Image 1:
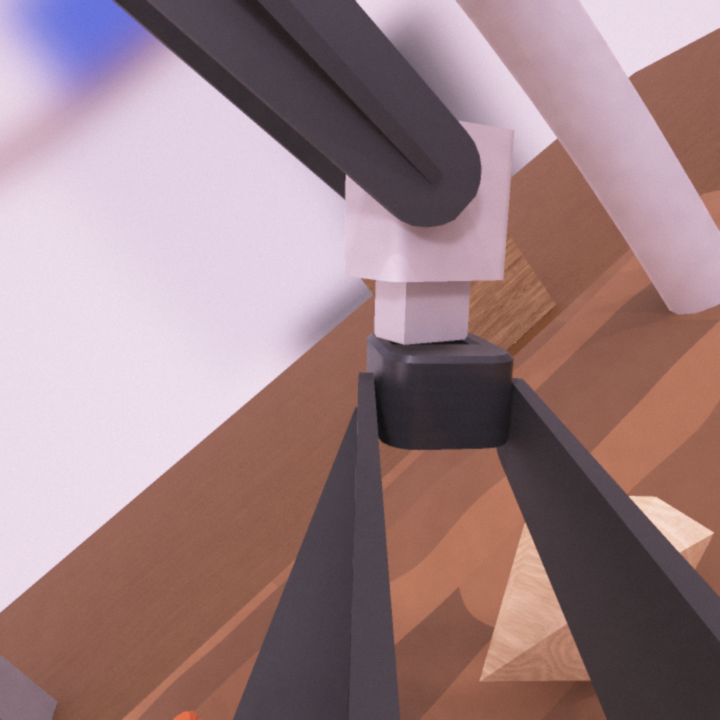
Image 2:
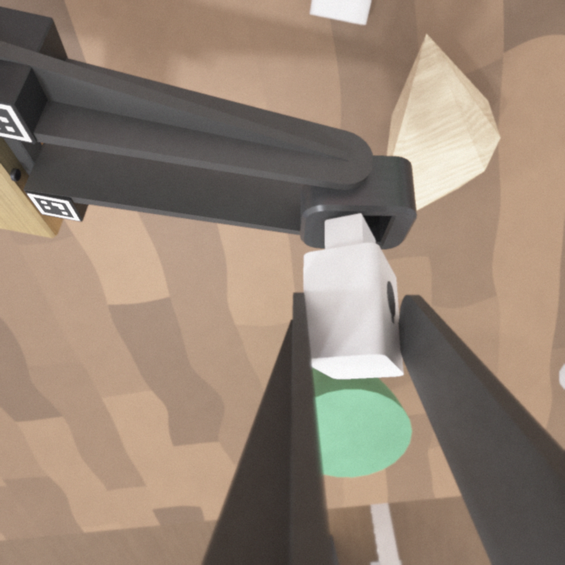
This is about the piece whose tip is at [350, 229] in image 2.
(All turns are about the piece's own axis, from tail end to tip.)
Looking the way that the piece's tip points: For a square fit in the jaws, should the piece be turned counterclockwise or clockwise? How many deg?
clockwise, 24 deg
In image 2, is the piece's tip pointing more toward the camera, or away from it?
away
